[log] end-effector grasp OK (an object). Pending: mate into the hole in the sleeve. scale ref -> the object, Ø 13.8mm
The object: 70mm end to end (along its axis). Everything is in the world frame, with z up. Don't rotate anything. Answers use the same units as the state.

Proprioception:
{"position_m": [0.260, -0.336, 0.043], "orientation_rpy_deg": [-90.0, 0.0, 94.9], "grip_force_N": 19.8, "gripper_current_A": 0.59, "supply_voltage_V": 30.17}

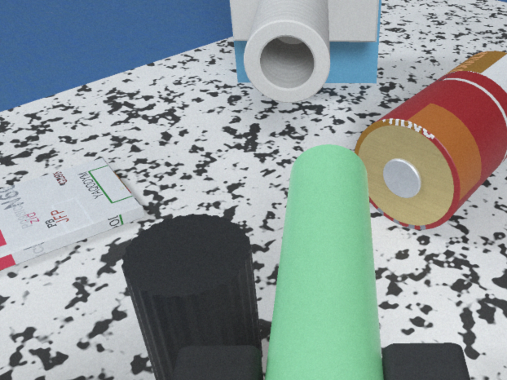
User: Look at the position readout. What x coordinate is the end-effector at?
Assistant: 0.260 m

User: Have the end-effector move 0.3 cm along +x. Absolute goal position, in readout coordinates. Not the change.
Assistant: [0.263, -0.336, 0.043]
